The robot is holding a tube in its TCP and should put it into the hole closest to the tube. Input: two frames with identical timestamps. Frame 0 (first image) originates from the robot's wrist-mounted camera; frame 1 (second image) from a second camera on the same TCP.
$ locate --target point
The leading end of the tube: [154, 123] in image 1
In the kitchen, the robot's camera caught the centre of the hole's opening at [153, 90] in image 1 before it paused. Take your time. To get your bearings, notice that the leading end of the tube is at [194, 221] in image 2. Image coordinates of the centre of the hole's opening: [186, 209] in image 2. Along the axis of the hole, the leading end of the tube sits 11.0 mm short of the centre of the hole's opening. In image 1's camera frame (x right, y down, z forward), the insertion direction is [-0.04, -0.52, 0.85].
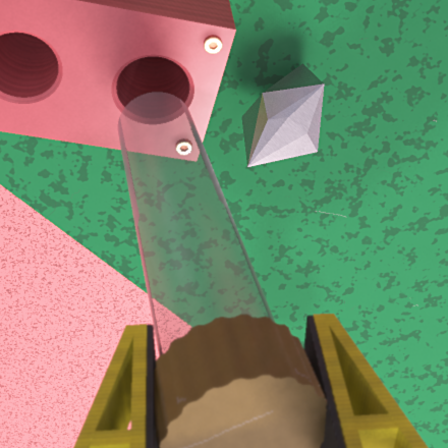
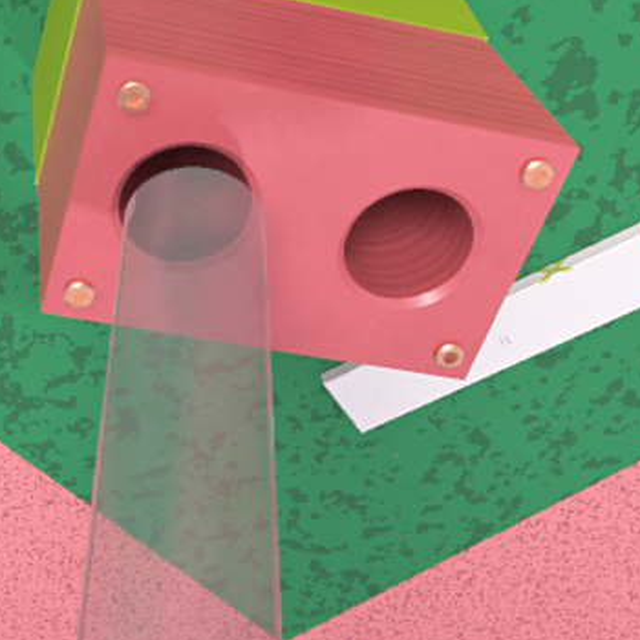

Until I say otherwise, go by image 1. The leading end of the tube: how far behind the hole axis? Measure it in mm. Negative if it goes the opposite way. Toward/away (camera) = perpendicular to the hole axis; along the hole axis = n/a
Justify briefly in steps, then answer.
Image 1: tip at [154, 123], hole at [153, 90]
Image 2: tip at [194, 221], hole at [186, 209]
Let g be the gap along the axis, d the offset away from image 1's camera, and s the offset to the right in image 1
s ≈ 0.4 mm
In image 1 it looks 9.6 mm out along the axis: 0.54 g + 0.84 d = 9.6
In image 2 it looks 2.0 mm out along the axis: 0.52 g - 0.82 d - 0.23 s = 2.0
Solving: g = 10.9 mm, d = 4.4 mm
Answer: +4.4
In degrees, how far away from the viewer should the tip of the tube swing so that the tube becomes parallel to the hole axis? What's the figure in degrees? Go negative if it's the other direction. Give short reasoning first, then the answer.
Tip at [154, 123]
50 mm back along its center line: [186, 232]
If it were straight, that would be at [154, 254]
The difference has a component of 18.7 px toward the viewer
At about 3.25 px/mm, that's 18.7 / 3.25 = 5.8 mm
Its back end leans asin(5.8 / 50) = 7° that way, so its tip points away from the viewer
Answer: -7
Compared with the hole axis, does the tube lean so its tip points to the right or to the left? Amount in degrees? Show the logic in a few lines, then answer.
Tip at [154, 123]
50 mm back along its center line: [186, 232]
If it were straight, that would be at [154, 254]
The difference has a component of 31.2 px to the right
At about 4.5 px/mm, that's 31.2 / 4.5 = 6.9 mm
Its back end leans asin(6.9 / 50) = 8° that way, so its tip points to the left
Answer: Left, 8°
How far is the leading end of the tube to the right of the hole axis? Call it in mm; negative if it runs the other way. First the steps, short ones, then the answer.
Tip at [154, 123], hole at [153, 90]
Gap along the axis ≈ 11.0 mm
Pushed straight in, it lands at [154, 102]
Its miss has a component of 1.4 px to the right
Scale that way ≈ 3.32 px/mm
Offset = 1.4 / 3.32 = 0.4 mm
Answer: +0.4
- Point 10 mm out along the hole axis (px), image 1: [153, 109]
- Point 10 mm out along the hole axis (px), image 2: [193, 241]
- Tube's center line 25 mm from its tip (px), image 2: [190, 331]
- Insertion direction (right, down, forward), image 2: [-0.04, -0.52, 0.85]
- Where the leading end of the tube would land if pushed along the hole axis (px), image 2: [185, 186]
